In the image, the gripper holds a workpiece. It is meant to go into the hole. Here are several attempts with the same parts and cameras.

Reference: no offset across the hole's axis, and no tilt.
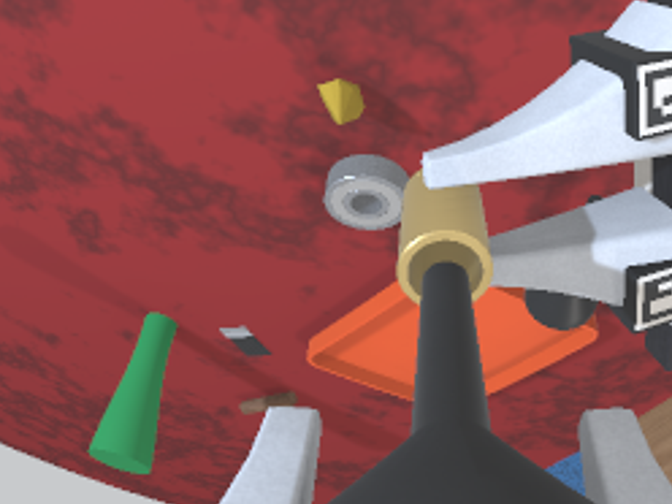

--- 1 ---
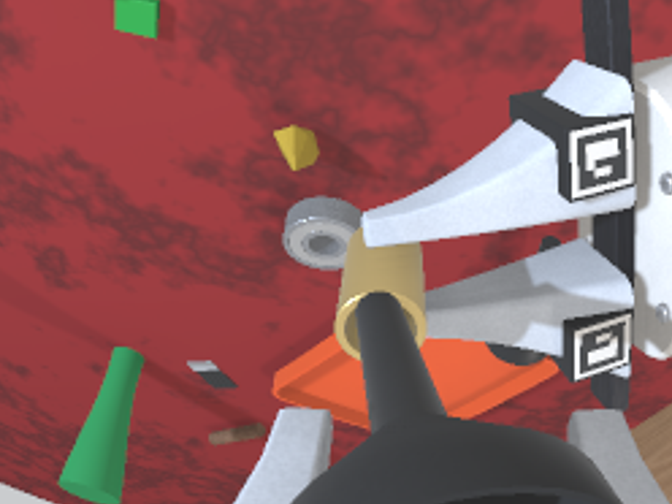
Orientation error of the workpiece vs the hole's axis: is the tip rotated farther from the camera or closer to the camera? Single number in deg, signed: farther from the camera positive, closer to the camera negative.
7
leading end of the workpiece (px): (378, 311)

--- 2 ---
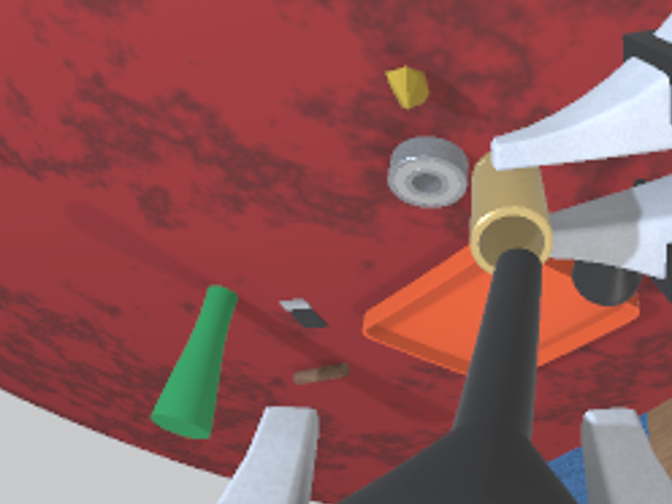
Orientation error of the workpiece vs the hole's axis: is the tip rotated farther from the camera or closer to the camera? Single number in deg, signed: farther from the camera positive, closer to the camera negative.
-2
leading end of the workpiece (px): (518, 267)

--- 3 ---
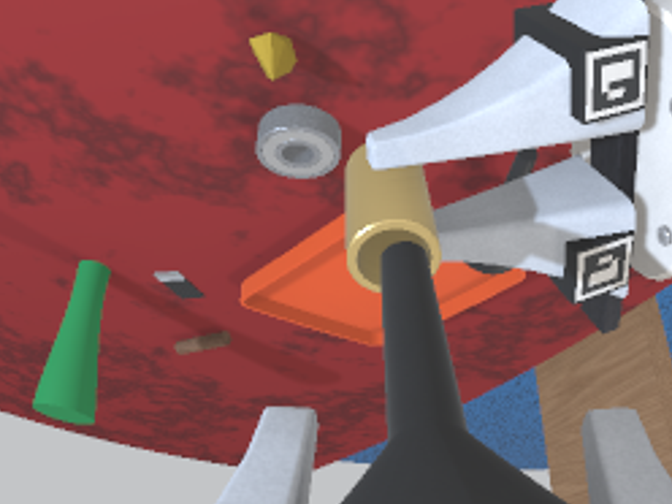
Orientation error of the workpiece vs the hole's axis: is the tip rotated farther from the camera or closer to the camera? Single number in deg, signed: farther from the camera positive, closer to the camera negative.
0
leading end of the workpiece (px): (404, 260)

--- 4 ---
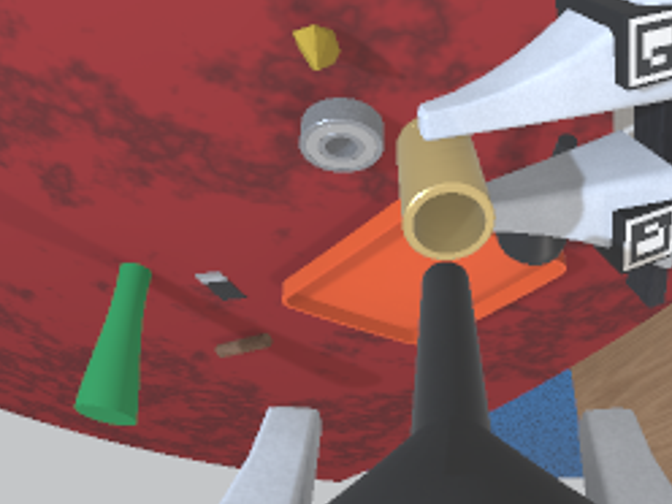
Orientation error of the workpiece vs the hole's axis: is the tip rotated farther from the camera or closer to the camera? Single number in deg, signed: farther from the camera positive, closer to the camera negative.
6
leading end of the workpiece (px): (445, 281)

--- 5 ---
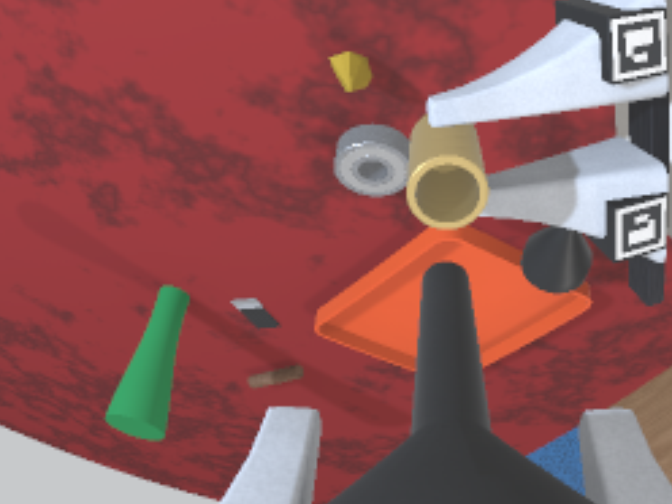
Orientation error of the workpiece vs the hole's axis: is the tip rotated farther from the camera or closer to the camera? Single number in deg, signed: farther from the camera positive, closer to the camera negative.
0
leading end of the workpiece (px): (445, 281)

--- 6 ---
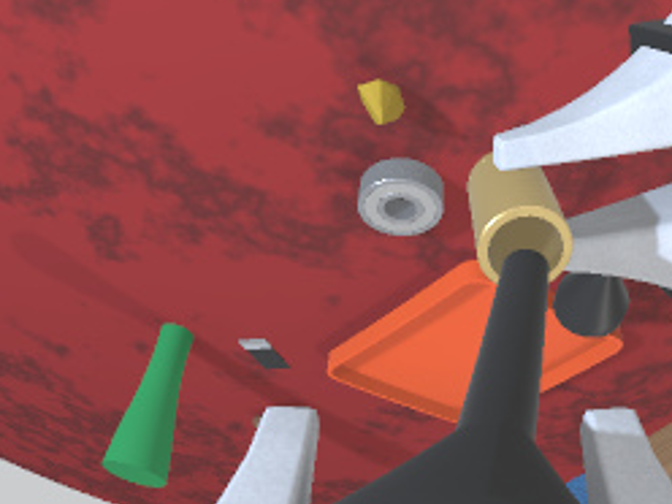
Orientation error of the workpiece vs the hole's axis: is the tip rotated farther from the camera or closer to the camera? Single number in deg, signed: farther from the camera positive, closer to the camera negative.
-3
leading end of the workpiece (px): (525, 268)

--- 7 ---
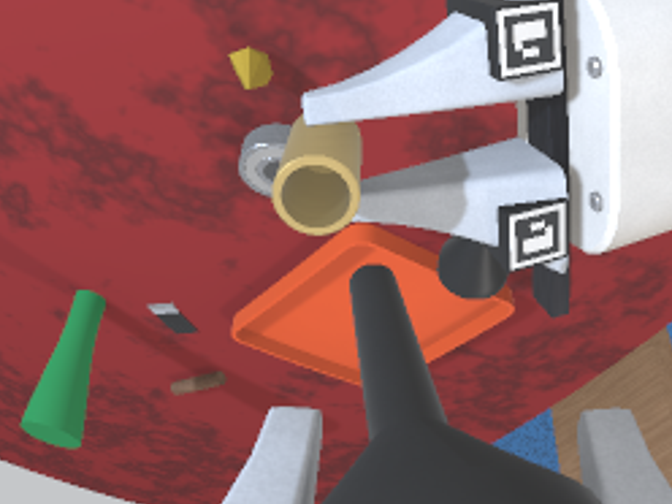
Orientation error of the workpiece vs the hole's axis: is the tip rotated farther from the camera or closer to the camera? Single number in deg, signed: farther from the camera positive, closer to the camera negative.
1
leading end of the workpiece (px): (372, 283)
